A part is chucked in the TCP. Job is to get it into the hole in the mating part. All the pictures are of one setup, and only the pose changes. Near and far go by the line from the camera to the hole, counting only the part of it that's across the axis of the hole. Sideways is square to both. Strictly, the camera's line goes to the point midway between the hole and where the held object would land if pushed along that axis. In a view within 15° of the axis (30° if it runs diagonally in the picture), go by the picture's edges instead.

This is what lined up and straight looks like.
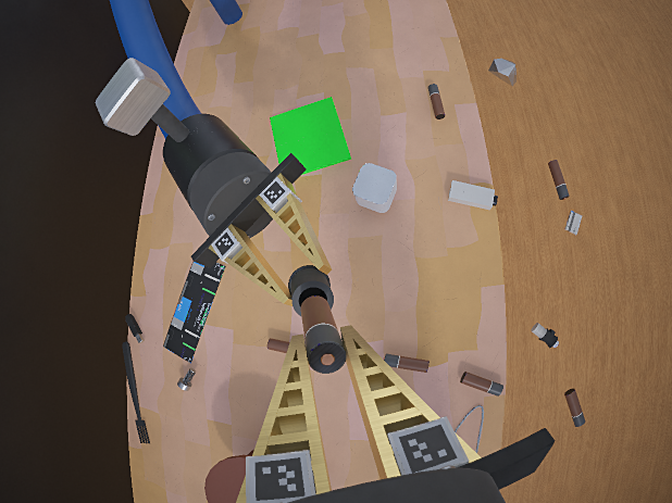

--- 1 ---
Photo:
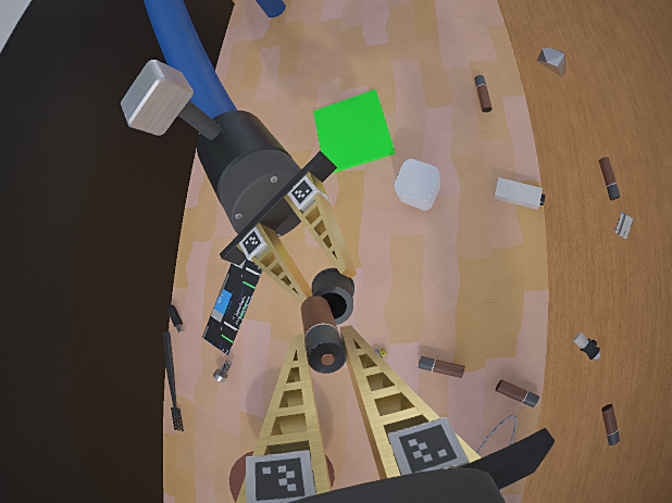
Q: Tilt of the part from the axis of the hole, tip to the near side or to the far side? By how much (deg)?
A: Far side, 2 deg

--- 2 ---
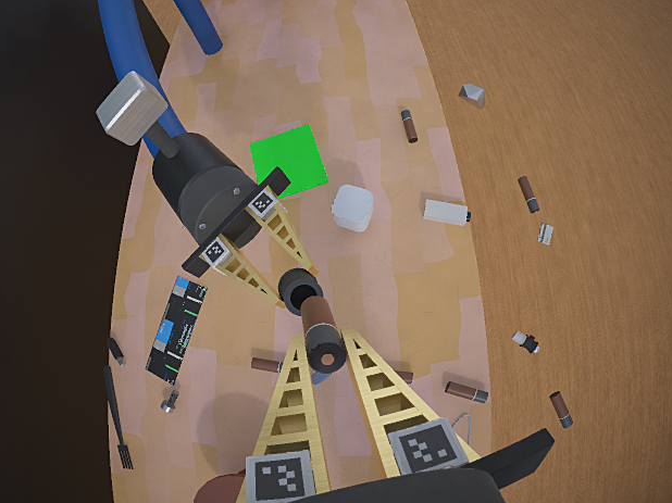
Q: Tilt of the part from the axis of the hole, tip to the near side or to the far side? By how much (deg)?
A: Near side, 3 deg
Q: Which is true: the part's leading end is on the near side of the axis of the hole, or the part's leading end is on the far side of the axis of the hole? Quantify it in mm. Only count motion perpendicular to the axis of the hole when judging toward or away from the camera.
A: Far side, 1 mm

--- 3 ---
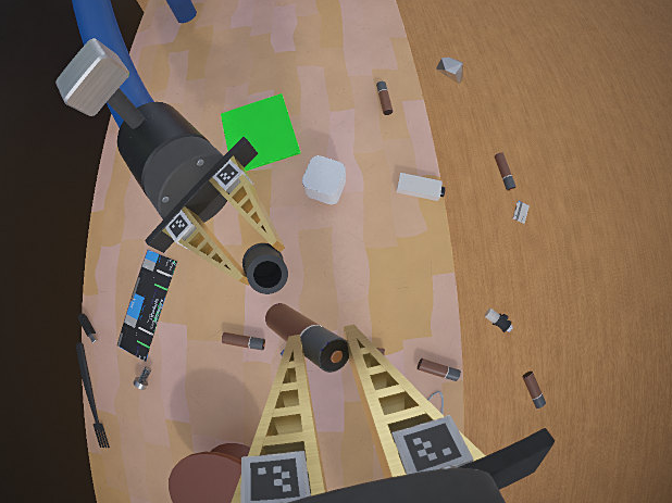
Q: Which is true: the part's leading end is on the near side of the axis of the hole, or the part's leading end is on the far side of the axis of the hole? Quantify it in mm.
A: Far side, 16 mm

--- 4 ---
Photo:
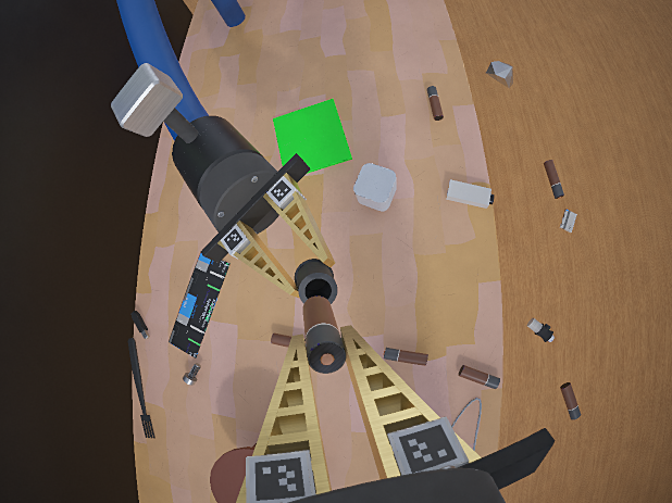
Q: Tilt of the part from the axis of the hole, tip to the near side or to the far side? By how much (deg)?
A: Far side, 1 deg

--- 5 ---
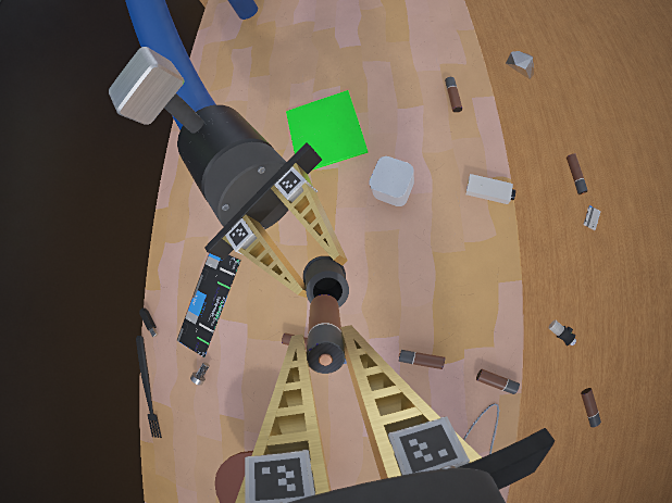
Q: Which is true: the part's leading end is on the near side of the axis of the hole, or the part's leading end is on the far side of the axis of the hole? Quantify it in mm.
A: Far side, 5 mm
